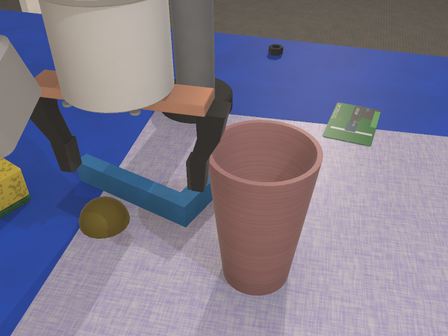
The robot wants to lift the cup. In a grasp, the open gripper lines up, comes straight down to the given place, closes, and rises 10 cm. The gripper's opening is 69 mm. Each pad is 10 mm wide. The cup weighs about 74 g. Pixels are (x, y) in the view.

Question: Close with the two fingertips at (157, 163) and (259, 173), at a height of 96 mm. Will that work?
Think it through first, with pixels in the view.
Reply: Way in: clear.
The fingers overlap it by 17 mm from their tips.
Width at the pads: 6 mm
Once gripped, the pads press on it about 5° from head-on.
Weight: about 74 g
Center of mass: (259, 217), 34 mm horizontally from the middle of where it's gripped
The pads can hold that.
Answer: Yes.
